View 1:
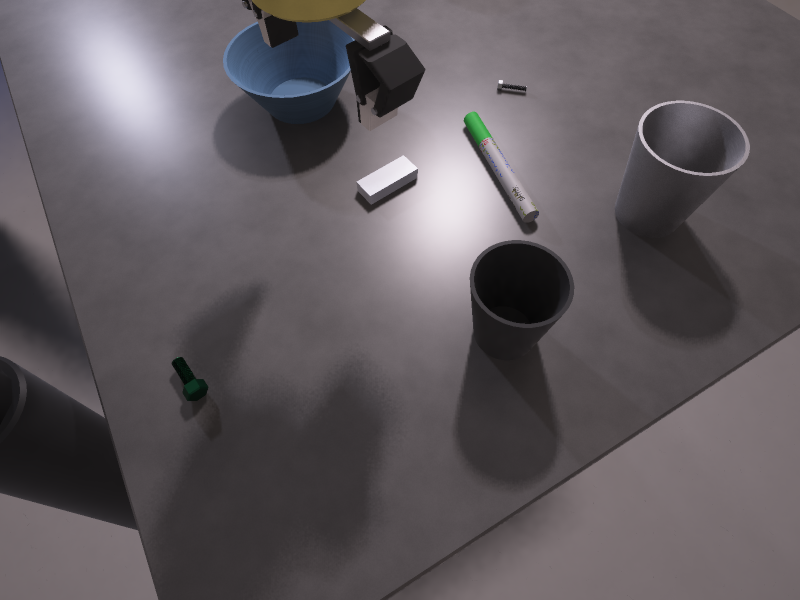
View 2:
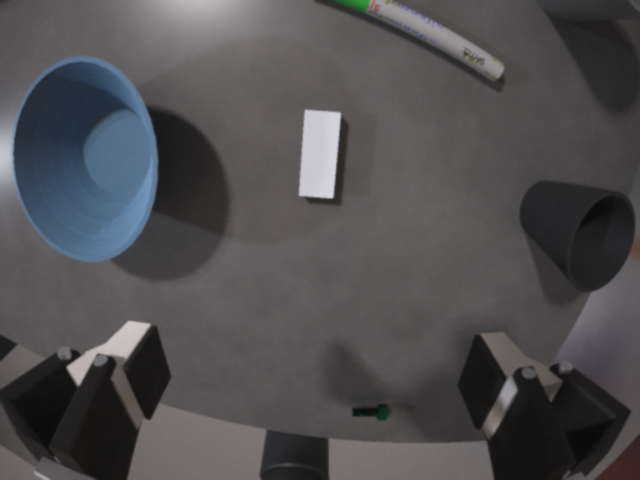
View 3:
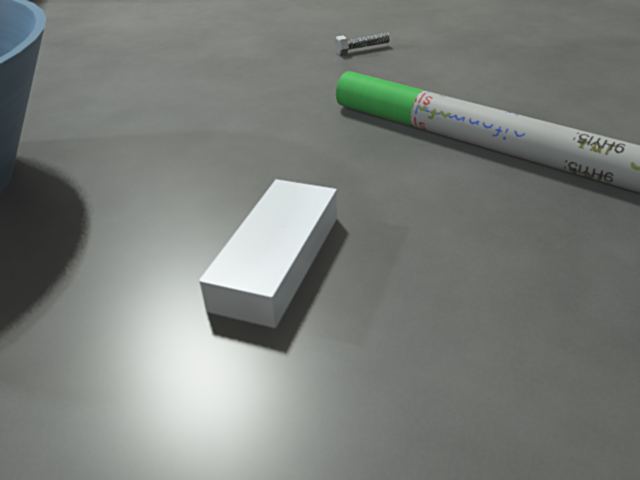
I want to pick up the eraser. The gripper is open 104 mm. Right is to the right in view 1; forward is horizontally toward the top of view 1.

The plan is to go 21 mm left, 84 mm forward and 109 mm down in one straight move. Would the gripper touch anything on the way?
No
